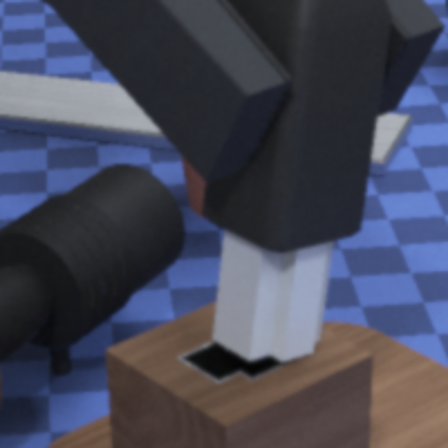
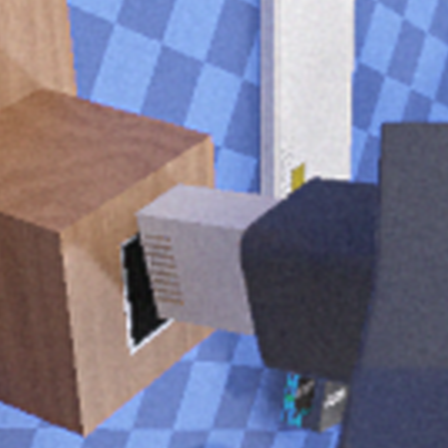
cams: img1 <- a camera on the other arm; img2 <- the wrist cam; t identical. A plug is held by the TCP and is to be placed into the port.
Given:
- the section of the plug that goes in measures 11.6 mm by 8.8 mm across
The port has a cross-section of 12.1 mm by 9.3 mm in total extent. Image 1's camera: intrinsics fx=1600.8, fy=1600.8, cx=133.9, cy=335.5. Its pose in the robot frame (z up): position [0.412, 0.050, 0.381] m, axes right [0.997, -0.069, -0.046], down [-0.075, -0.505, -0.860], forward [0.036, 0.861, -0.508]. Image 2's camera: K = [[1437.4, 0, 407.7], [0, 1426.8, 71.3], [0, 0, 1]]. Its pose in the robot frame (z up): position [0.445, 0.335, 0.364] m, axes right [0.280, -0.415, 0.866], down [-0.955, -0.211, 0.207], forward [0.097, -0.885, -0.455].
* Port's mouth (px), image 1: (237, 352)
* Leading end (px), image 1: (266, 341)
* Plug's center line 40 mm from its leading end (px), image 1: (306, 14)
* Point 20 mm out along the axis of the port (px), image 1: (235, 202)
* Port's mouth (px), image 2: (150, 282)
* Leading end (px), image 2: (167, 250)
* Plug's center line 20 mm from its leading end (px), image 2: (333, 277)
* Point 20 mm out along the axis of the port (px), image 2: (318, 340)
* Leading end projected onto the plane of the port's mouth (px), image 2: (159, 247)
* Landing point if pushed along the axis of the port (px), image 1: (266, 348)
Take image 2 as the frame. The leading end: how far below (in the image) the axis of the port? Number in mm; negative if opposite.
-3.5
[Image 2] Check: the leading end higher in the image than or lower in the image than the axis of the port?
Higher
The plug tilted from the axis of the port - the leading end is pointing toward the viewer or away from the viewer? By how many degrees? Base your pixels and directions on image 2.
Away, 6°
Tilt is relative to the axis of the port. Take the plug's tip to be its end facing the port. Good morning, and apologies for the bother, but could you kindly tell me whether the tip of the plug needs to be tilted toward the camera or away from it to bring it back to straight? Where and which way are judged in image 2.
Toward
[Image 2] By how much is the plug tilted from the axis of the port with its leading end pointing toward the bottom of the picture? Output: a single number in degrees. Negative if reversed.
+7
